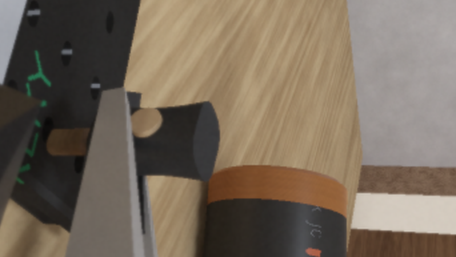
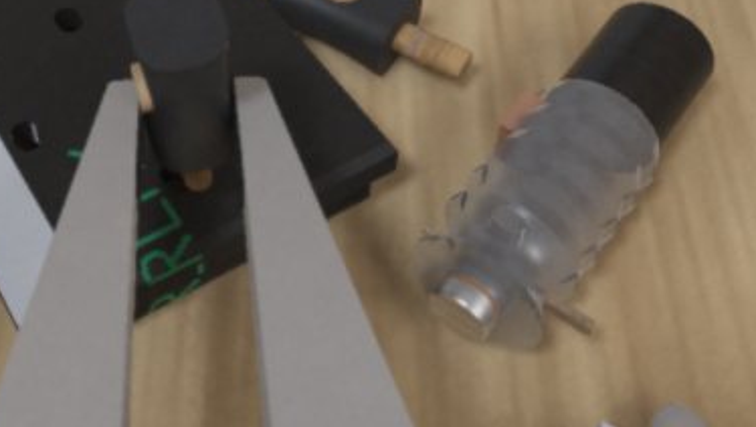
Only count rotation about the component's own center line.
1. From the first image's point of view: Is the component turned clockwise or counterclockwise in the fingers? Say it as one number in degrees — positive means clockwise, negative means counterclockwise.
-13
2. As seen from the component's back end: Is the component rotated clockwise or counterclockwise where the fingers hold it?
counterclockwise
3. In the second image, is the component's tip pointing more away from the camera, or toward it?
away
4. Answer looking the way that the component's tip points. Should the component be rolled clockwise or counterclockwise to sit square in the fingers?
clockwise
